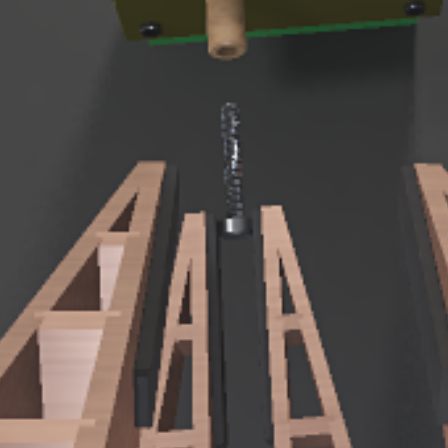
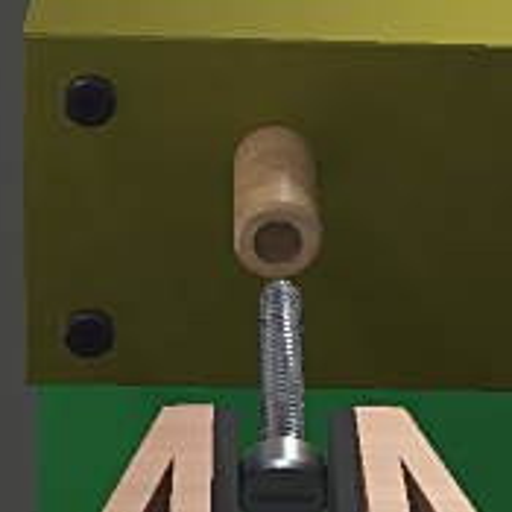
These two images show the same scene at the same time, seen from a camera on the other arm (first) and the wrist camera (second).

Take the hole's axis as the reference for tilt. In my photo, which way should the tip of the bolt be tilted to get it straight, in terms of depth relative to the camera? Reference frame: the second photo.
Away from the camera
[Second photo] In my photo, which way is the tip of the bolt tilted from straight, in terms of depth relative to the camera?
Toward the camera
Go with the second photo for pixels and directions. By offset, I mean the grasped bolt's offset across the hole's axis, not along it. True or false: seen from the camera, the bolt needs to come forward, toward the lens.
False
